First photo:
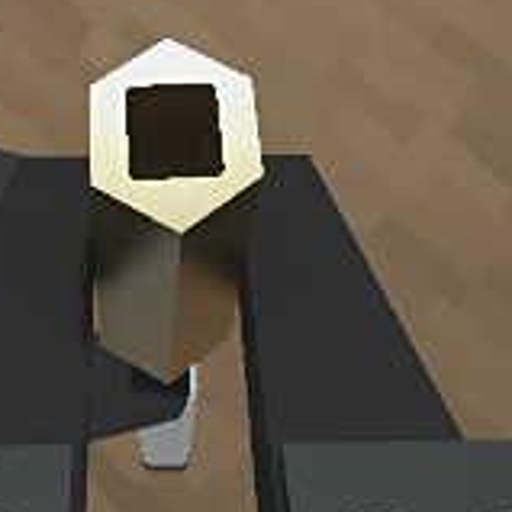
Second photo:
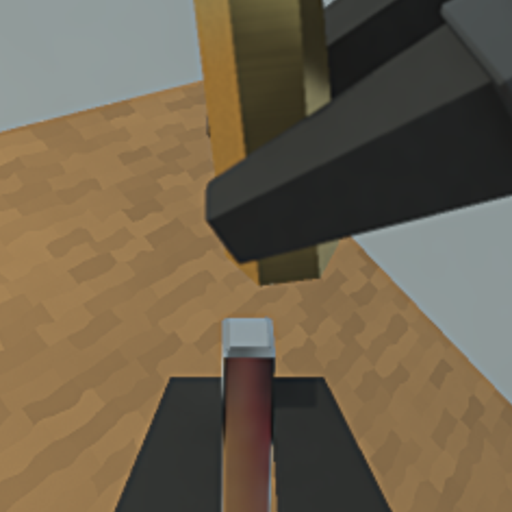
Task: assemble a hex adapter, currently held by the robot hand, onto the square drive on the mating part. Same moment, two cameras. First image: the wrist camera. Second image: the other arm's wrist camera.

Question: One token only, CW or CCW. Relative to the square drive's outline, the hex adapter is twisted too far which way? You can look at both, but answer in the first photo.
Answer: CCW
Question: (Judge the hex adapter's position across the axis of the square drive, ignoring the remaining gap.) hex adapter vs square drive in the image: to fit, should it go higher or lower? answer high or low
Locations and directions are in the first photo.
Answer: high
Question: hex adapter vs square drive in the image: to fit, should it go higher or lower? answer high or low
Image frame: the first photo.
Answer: high
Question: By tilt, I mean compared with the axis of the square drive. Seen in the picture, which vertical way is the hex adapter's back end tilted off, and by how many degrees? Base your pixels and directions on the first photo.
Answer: Up, 6°
